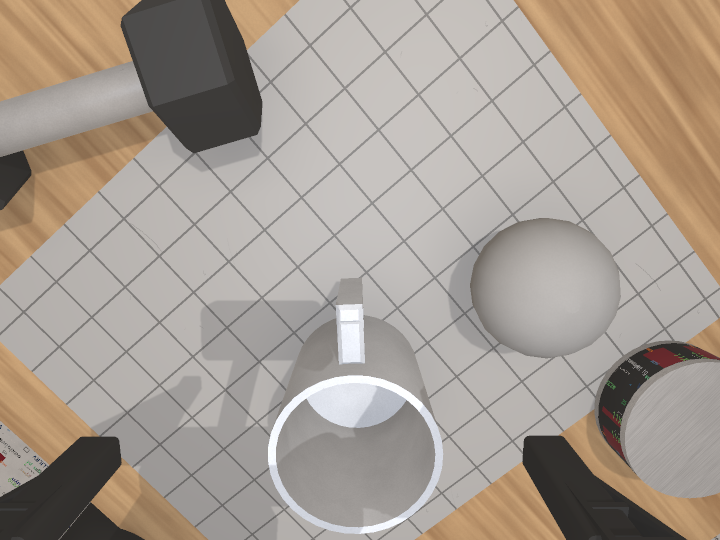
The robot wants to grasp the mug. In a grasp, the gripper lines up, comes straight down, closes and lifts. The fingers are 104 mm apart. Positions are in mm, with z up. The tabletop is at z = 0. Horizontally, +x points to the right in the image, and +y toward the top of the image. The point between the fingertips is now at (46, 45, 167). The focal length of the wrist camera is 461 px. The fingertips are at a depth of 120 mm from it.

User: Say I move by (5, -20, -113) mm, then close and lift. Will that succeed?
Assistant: Yes

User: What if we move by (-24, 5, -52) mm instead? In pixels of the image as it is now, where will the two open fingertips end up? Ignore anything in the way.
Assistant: (126, 356) and (409, 356)

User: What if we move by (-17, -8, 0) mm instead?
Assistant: (61, 478) and (457, 477)

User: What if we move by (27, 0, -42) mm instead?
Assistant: (259, 381) and (557, 380)

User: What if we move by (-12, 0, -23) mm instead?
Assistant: (119, 407) and (456, 406)

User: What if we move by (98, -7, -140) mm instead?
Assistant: (424, 318) and (609, 317)

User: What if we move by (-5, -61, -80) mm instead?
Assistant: (212, 470) and (440, 470)

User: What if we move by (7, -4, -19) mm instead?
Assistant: (179, 427) and (523, 427)
